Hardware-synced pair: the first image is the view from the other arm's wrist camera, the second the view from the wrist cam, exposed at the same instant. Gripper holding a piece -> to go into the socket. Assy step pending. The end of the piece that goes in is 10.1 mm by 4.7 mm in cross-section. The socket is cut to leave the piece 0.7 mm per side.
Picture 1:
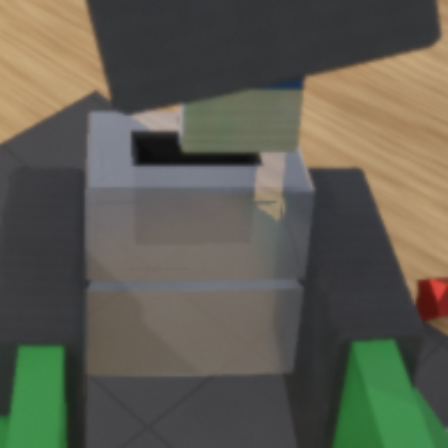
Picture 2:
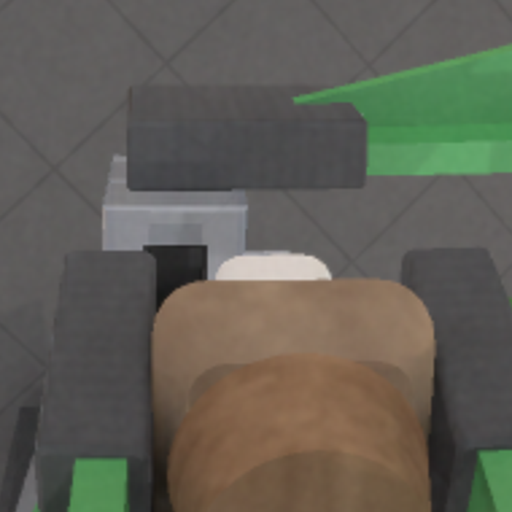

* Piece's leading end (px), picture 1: x=237, y=140
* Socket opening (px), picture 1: x=195, y=147
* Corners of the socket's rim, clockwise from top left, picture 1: x=135, y=132, x=249, y=132, x=257, y=162, x=137, y=163
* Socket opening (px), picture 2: x=174, y=298
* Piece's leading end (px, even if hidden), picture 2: x=265, y=294
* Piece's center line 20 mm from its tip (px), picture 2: x=279, y=371
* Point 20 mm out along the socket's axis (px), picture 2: x=173, y=371
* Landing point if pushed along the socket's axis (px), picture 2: x=262, y=275
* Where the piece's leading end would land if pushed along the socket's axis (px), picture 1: x=232, y=199
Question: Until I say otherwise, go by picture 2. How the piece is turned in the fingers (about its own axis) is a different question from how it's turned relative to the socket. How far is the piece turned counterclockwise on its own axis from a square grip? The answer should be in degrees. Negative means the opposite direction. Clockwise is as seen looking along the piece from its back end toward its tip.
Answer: 0.0
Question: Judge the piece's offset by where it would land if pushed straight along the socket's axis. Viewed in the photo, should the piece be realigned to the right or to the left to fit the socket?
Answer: Left
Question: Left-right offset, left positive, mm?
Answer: -9.7 mm
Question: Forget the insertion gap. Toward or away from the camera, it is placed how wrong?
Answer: Too much toward the camera
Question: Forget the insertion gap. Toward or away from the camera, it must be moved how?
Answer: Away from the camera
